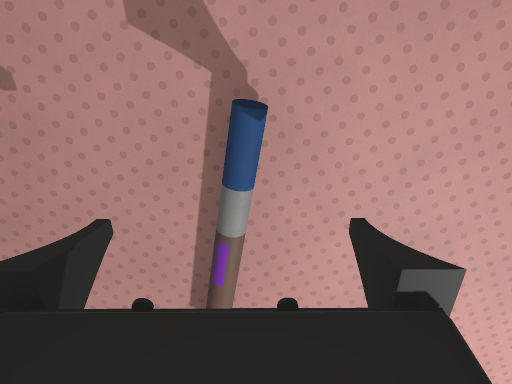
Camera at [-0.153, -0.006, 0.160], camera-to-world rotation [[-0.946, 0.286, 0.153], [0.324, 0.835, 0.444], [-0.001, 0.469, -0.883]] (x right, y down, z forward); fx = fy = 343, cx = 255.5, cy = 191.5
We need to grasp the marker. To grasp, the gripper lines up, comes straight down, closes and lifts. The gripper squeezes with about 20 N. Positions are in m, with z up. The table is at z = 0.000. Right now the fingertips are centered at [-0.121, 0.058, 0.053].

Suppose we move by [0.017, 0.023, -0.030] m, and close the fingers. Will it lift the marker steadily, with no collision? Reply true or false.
false

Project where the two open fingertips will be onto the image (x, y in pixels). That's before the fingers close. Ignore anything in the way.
[127, 239] and [309, 238]

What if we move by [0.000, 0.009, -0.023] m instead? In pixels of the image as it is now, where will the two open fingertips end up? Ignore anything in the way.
[141, 213] and [341, 212]

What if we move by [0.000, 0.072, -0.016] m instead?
[195, 320] and [370, 319]

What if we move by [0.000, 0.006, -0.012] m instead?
[129, 220] and [345, 219]
